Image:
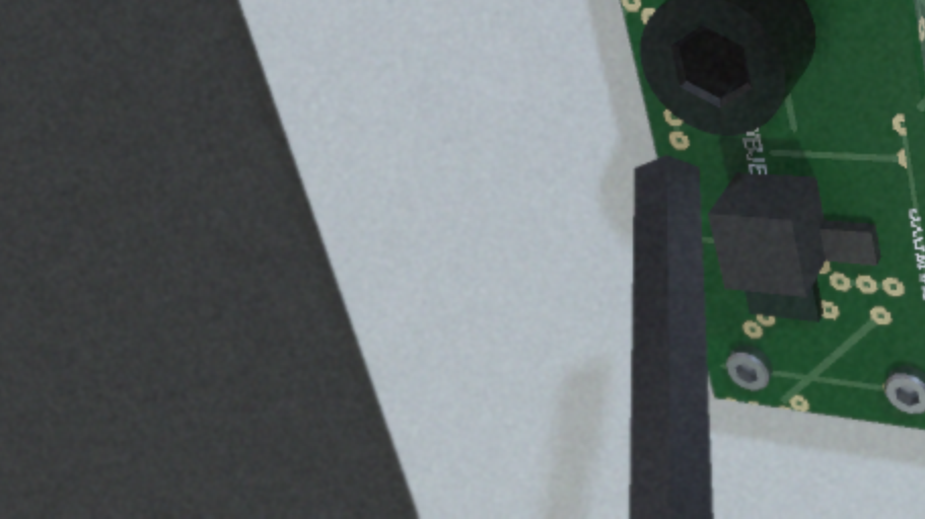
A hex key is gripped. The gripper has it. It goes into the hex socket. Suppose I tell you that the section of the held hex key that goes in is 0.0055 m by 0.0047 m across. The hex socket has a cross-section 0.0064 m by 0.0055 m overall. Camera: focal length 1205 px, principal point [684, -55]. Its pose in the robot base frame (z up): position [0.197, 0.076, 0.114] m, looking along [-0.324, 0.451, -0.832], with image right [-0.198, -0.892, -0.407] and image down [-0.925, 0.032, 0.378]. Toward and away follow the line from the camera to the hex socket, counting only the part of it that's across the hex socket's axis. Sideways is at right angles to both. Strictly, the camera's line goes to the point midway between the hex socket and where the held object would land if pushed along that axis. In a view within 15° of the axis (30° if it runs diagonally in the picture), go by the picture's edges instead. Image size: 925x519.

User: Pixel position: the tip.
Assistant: [666, 176]
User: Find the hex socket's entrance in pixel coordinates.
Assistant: [710, 66]
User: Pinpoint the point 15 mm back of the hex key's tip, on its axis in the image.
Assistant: [669, 356]
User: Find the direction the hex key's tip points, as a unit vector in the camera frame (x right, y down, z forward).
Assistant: [-0.02, -0.61, 0.79]
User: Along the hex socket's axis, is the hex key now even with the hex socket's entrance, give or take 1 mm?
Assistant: No
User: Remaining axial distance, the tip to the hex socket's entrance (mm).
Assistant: 11.0 mm
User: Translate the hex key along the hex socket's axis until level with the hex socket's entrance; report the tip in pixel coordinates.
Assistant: [723, 104]
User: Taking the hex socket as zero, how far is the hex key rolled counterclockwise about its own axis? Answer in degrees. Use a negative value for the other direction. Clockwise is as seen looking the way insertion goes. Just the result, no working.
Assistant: -15
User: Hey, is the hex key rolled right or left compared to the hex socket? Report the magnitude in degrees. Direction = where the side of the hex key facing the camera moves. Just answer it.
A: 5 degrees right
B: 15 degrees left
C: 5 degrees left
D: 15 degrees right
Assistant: D
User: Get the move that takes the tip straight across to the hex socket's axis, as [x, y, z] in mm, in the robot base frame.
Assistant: [3.4, 0.4, 0.0]
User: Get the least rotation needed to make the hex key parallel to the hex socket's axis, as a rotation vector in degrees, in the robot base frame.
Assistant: [-21, 19, 0]
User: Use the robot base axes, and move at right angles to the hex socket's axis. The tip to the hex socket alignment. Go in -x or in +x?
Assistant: +x
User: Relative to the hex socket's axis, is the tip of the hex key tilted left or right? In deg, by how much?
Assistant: Left, 28 degrees
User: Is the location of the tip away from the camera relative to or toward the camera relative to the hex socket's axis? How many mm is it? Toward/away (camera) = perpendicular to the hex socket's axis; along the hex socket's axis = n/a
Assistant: Away, 2.1 mm
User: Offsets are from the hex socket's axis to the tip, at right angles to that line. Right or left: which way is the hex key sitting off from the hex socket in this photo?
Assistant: right
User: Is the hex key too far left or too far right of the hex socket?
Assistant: right
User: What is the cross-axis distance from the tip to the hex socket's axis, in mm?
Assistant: 3.4 mm
